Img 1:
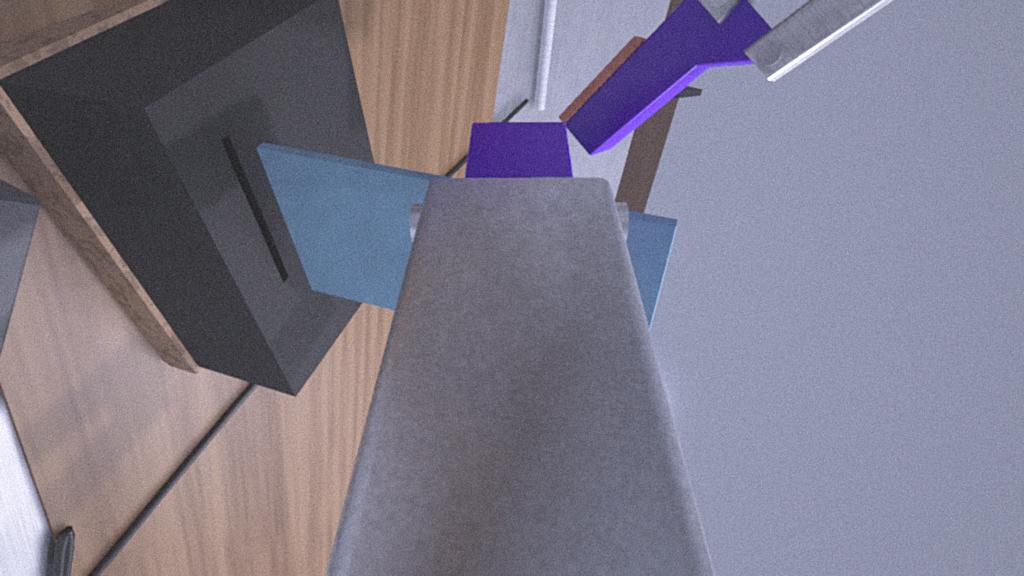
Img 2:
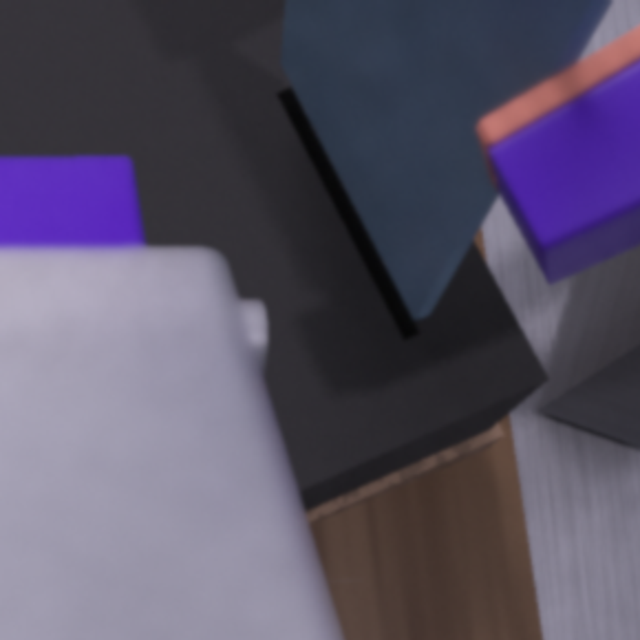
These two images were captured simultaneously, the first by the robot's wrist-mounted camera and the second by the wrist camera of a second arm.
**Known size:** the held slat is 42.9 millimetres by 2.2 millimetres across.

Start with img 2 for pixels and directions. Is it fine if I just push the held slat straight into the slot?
Yes. It's lined up and straight, so slide it straight in.
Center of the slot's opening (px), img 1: (259, 216)
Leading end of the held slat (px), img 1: (289, 224)
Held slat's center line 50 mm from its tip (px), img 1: (486, 267)
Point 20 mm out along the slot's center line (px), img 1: (331, 233)
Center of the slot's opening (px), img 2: (346, 210)
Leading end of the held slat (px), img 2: (353, 186)
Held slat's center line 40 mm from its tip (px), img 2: (393, 30)
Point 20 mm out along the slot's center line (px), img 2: (363, 150)
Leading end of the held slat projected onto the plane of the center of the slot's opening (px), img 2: (346, 210)
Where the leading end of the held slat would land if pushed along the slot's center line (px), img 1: (259, 217)
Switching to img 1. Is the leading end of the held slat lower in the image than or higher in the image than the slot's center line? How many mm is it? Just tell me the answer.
Lower, 0.1 mm
